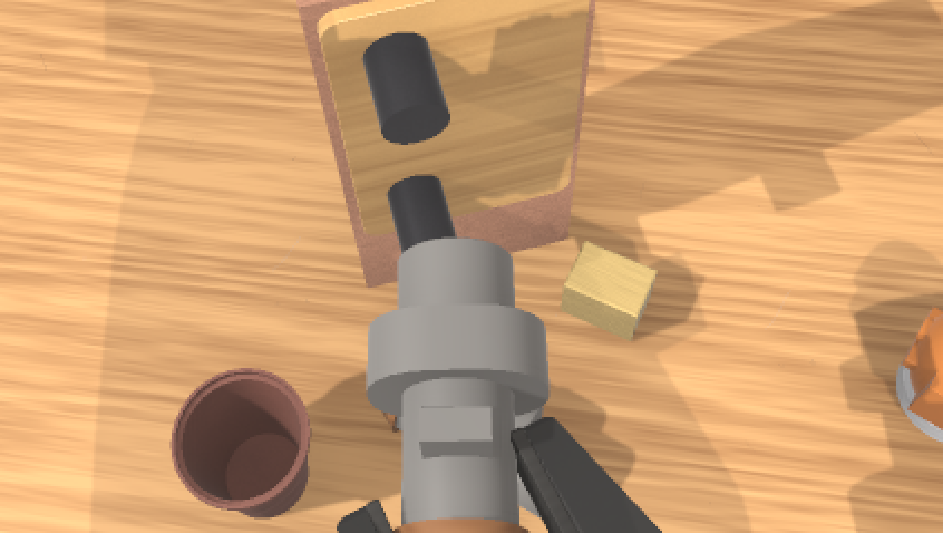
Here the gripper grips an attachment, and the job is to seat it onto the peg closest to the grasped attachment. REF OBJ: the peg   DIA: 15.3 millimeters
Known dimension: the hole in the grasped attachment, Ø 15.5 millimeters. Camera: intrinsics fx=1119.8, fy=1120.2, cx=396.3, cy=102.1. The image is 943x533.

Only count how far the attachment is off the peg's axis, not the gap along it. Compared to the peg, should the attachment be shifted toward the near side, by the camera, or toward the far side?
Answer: Toward the far side, 12.9 mm.

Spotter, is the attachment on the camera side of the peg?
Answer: Yes

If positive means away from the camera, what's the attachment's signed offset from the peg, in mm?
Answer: -12.9 mm

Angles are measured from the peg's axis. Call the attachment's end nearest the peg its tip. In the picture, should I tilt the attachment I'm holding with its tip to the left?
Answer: Yes

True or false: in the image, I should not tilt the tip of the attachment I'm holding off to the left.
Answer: False

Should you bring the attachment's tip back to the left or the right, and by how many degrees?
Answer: The left, 13°
